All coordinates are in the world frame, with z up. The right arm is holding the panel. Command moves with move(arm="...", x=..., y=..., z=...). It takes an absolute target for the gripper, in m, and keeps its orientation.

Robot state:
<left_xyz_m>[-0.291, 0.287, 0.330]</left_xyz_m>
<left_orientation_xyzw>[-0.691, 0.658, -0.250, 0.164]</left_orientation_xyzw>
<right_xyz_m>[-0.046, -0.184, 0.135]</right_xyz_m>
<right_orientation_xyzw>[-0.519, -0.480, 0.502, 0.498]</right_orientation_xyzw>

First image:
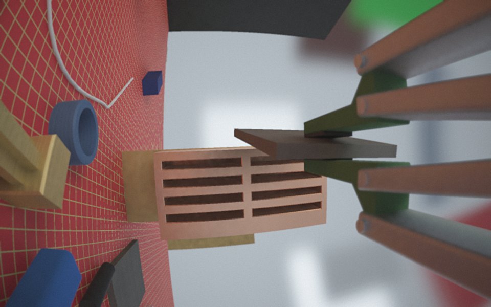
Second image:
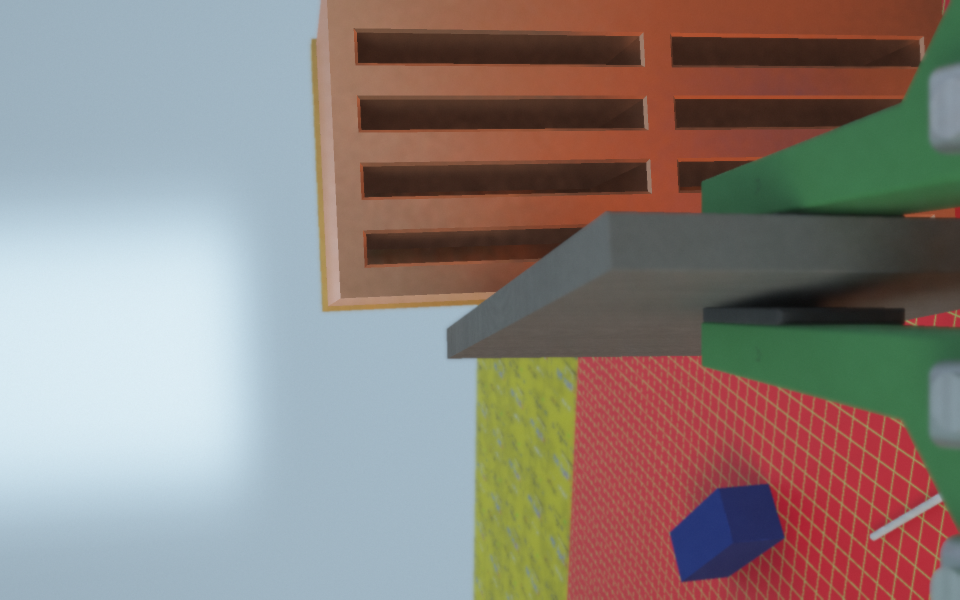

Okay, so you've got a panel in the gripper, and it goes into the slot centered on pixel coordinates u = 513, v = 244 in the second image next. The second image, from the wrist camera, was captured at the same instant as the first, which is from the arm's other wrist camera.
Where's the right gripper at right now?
[-0.046, -0.184, 0.135]

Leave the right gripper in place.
move(arm="right", x=-0.046, y=-0.184, z=0.135)

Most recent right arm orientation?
[-0.519, -0.480, 0.502, 0.498]
